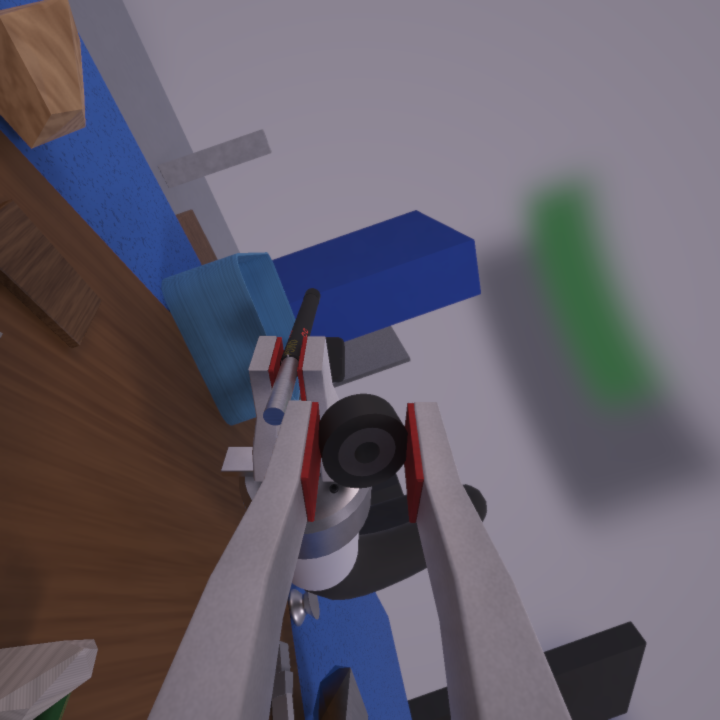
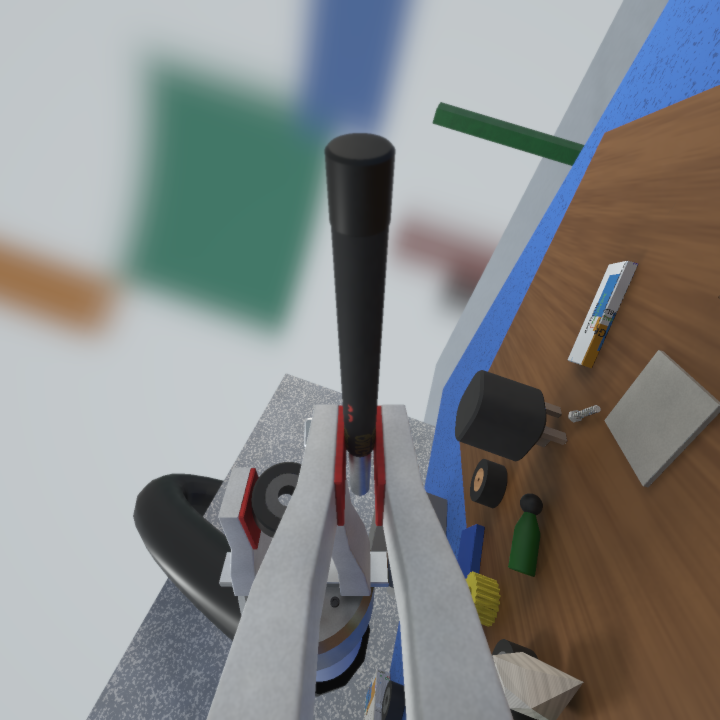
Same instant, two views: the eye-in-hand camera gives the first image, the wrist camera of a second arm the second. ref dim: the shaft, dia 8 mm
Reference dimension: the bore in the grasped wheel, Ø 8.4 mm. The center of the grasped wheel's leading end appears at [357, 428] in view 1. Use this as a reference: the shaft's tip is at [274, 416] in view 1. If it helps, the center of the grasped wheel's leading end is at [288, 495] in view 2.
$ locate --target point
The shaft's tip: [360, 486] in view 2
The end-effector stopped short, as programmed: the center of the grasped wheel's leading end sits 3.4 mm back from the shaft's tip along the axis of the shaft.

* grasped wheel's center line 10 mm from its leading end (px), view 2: [286, 501]
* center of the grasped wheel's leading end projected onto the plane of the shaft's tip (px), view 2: [286, 492]
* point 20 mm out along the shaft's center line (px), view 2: [360, 502]
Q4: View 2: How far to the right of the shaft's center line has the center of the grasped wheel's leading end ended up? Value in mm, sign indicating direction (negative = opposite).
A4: -29
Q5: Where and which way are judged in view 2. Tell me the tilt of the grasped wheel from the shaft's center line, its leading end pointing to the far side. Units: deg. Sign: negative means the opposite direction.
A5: -8
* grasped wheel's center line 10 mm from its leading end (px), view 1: [364, 445]
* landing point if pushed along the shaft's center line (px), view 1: [357, 422]
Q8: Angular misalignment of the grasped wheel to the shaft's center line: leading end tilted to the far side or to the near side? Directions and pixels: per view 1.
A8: far side
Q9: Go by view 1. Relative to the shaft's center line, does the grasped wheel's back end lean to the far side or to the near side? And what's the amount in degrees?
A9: 7° to the near side
